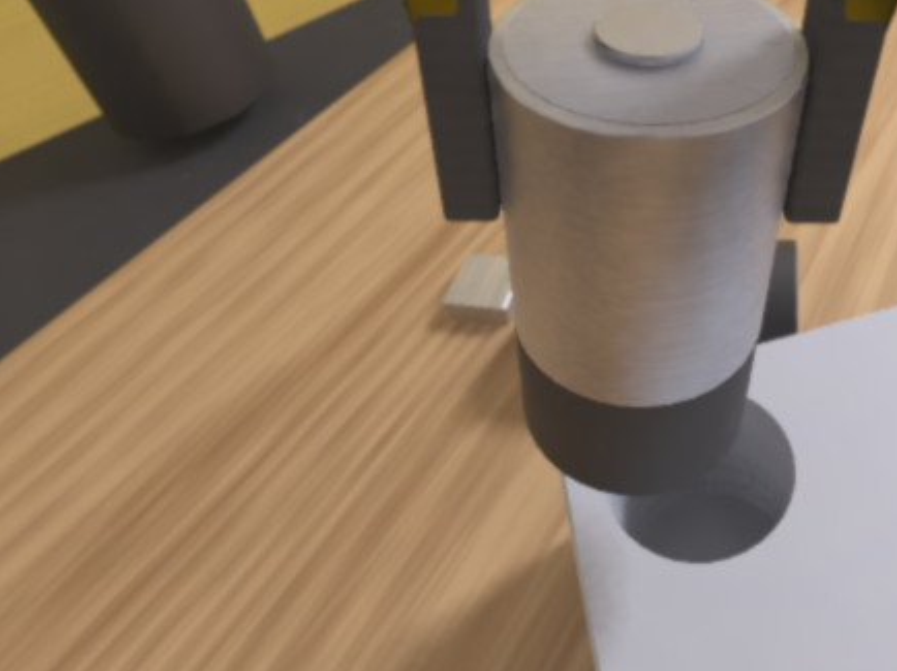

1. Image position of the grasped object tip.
(633, 393)
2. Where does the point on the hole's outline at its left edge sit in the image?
(603, 484)
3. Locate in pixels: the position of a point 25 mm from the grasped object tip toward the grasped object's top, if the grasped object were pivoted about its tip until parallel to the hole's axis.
(607, 279)
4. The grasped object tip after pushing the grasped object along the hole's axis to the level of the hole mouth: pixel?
(655, 491)
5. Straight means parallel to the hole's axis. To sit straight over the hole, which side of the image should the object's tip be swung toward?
Right
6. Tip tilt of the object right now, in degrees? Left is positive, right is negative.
+9°
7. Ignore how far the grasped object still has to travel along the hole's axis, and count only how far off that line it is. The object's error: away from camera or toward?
Toward the camera.
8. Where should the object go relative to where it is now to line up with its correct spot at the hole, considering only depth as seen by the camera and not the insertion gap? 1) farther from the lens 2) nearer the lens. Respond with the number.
1
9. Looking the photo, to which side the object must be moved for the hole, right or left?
Right
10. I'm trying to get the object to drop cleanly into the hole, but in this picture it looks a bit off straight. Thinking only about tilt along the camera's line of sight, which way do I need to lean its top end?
Away from the camera
